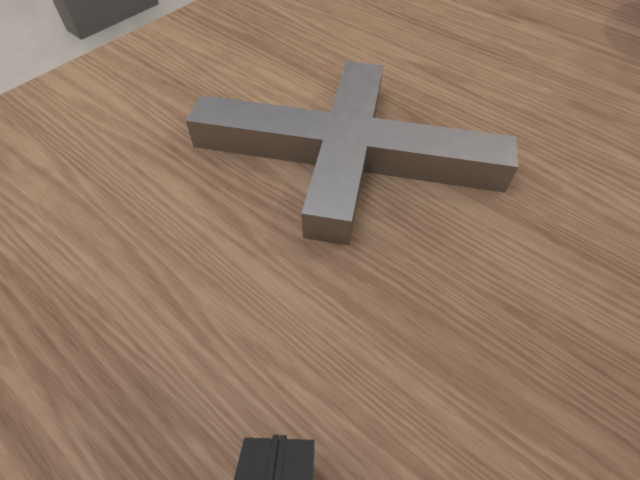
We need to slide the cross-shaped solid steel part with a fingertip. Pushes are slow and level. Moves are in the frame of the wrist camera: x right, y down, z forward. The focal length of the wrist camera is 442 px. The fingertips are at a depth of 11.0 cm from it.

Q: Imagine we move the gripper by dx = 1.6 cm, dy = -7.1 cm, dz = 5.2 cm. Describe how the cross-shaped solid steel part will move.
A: It slides along with almost no turn.
